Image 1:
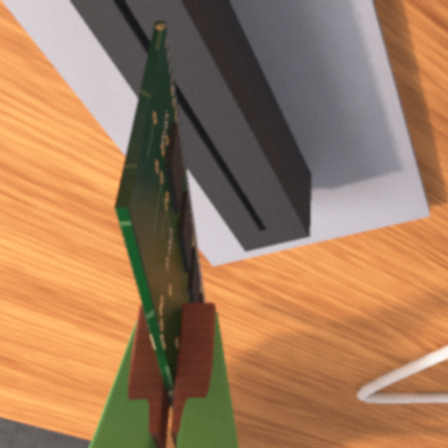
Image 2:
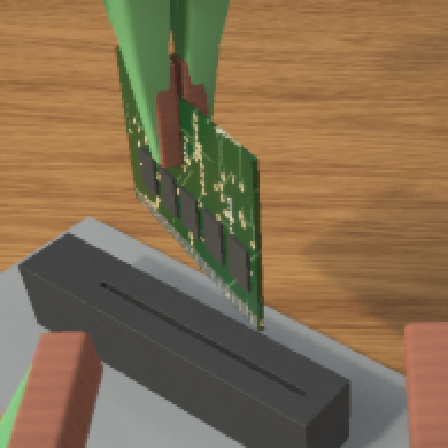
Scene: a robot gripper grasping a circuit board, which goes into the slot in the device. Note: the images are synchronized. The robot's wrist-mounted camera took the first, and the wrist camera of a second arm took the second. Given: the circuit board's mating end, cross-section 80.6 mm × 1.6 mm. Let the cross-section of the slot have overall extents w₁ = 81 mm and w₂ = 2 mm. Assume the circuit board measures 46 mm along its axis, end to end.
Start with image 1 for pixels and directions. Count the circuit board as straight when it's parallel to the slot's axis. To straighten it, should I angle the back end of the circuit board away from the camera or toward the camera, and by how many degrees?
Away from the camera, 7 degrees
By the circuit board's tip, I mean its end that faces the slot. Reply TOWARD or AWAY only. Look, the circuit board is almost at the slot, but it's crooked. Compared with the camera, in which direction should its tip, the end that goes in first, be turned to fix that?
TOWARD
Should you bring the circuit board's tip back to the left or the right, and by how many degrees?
The right, 3°
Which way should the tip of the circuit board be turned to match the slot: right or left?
Right
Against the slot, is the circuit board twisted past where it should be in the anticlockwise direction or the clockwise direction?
clockwise
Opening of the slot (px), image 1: (197, 124)
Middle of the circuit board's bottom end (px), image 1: (190, 216)
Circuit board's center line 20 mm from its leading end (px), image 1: (183, 285)
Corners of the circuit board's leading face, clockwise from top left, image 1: (157, 32), (167, 32), (209, 326), (203, 327)
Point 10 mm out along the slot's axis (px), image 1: (191, 152)
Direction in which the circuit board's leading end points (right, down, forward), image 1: [-0.02, -0.78, 0.63]
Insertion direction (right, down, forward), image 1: [0.07, -0.84, 0.54]
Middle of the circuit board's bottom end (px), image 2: (193, 256)
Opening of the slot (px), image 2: (197, 335)
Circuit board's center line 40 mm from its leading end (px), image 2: (179, 117)
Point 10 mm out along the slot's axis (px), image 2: (193, 310)
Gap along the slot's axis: 29.6 mm
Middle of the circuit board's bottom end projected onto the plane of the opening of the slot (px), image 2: (204, 332)
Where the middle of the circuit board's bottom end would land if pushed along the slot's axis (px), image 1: (206, 125)
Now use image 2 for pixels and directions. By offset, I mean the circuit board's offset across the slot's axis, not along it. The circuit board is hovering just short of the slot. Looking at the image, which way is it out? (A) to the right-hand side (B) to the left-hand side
A
